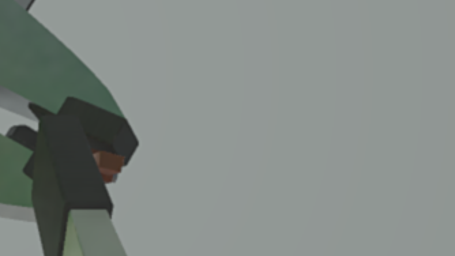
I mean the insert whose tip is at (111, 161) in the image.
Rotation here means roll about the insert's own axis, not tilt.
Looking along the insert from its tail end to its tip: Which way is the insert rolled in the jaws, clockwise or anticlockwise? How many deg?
Clockwise, 18 deg
